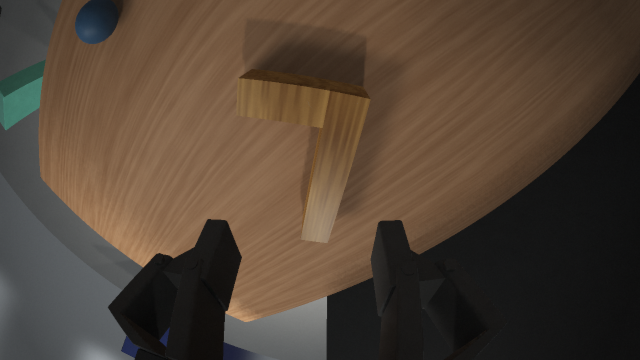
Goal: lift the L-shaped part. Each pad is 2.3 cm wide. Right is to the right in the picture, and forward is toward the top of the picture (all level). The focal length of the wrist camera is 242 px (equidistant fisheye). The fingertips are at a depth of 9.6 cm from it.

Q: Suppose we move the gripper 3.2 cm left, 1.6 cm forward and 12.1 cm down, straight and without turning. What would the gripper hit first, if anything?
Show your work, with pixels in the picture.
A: Path of the gripper's tip: (302, 242) to (273, 106)
Height above the table: 12.5 cm to 0.4 cm
After 9.5 cm, a finger hits the L-shaped part at (320, 107).
Answer: The L-shaped part

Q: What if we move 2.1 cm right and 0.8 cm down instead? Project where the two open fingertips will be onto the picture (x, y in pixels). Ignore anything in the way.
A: (286, 229) and (417, 227)

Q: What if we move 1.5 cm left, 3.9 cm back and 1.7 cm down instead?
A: (235, 259) and (333, 263)

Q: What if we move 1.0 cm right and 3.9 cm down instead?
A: (271, 185) and (380, 185)

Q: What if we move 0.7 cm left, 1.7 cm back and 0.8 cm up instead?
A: (226, 275) and (353, 280)
